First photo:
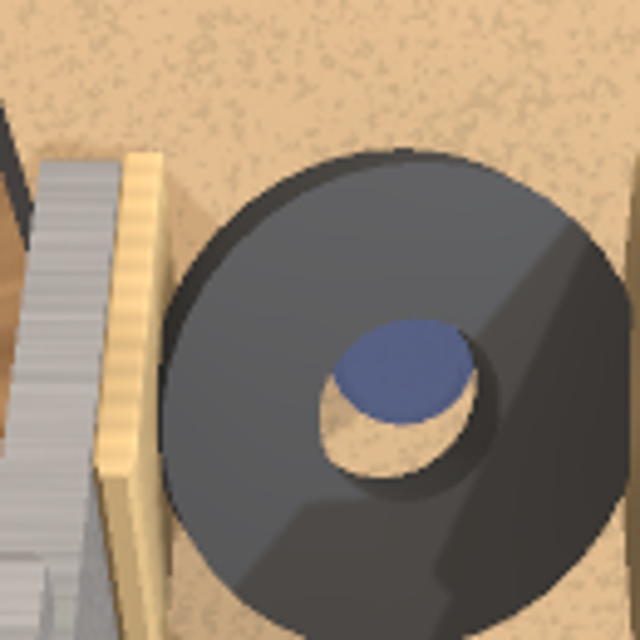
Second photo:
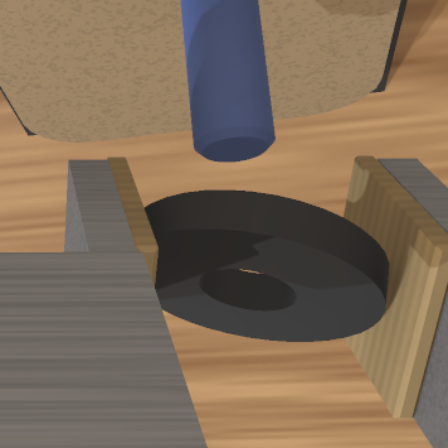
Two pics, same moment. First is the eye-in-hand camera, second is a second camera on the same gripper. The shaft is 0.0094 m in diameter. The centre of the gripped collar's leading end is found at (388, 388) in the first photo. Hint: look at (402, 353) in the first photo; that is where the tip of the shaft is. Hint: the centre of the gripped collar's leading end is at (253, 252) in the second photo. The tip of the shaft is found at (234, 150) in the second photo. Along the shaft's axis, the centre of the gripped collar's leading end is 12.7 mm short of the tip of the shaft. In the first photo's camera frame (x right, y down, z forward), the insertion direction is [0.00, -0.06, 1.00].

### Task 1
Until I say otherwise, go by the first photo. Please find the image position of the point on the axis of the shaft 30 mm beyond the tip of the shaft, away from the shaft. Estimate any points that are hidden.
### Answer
(402, 445)

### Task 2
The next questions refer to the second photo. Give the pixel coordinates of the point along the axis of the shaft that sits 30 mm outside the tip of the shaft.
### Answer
(262, 407)

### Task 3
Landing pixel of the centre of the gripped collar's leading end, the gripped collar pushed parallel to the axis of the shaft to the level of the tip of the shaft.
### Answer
(242, 149)

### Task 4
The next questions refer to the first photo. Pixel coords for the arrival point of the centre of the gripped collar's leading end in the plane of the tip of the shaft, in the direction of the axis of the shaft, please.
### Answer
(388, 354)

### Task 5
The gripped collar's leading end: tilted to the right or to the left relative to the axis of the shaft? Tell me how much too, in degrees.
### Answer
left, 16°

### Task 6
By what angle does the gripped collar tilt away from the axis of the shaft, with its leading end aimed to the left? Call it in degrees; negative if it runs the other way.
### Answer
16

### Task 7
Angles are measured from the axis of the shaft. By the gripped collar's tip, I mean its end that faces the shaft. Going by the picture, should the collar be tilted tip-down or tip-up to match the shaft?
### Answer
tip-down

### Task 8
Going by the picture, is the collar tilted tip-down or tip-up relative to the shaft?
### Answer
tip-up
